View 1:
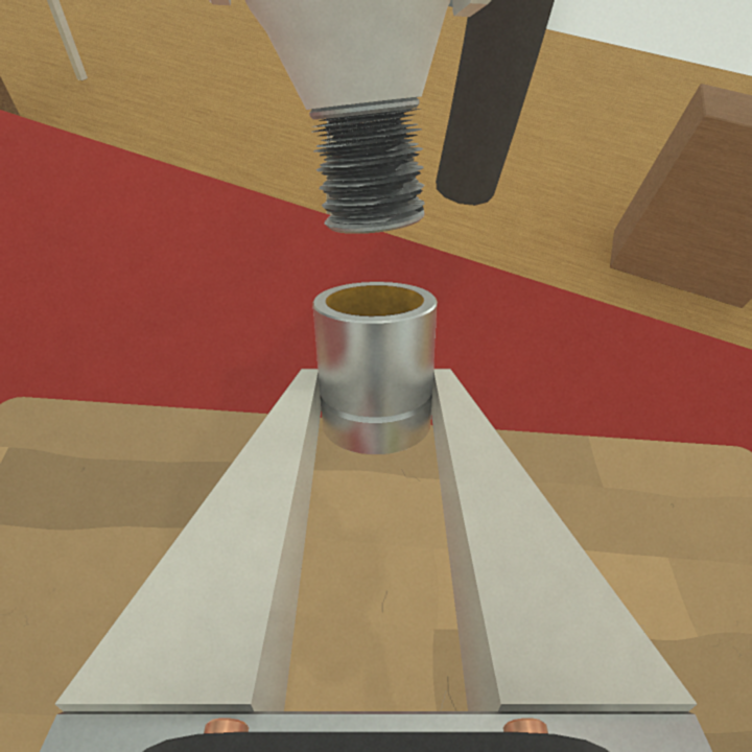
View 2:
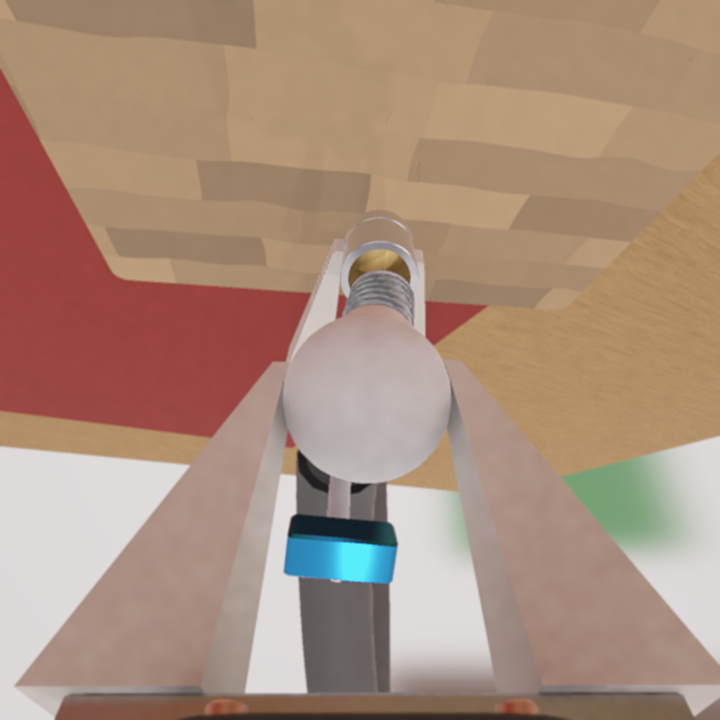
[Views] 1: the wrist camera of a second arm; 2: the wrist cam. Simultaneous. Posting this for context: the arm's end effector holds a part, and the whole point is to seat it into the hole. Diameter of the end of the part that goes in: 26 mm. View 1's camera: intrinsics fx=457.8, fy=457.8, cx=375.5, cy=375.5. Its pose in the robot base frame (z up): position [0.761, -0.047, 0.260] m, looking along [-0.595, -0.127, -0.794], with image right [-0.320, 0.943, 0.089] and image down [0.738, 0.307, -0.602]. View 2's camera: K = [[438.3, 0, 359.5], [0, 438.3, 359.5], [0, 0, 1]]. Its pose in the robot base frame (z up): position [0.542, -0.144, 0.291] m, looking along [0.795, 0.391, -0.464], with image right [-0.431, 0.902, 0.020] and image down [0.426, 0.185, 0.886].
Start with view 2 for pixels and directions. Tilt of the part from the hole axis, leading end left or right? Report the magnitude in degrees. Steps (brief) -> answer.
Leading end at [381, 298]
50 mm back along its center line: [368, 384]
If it were straight, that would be at [384, 380]
The difference has a component of 15.7 px left
At about 3.36 px/mm, that's 15.7 / 3.36 = 4.7 mm
Its rear end leans asin(4.7 / 50) = 5° that way, so its leading end points right
Answer: 5 deg right
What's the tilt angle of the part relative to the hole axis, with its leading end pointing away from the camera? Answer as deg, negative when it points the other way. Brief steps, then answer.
If it were straight, the part would be seen about 29° from end-on
It's seen about 31° from end-on
Its rear end leans 31 - 29 = 2° away from the camera, so its leading end points toward the camera
Answer: -2
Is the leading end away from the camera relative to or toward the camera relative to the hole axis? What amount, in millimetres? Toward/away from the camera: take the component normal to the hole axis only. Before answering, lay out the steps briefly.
View 2: leading end at [381, 298], hole at [379, 279]
View 1: leading end at [375, 221], hole at [374, 299]
Let g be the gap along the axis, d the offset away from view 2's camera, and s the offset to the right in view 2
s ≈ 0.7 mm
In view 2 it looks 7.3 mm out along the axis: 0.44 g + 0.9 d = 7.3
In view 1 it looks 19.5 mm out along the axis: 0.95 g - 0.31 d + 0.06 s = 19.5
Solving: g = 19.9 mm, d = -1.6 mm
Answer: 1.6 mm toward
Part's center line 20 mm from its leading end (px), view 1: [366, 133]
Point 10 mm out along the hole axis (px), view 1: [374, 262]
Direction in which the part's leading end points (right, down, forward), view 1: [0.10, 0.86, 0.51]
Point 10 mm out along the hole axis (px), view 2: [379, 290]
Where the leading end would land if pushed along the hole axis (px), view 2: [380, 275]
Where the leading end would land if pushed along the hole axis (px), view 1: [376, 297]
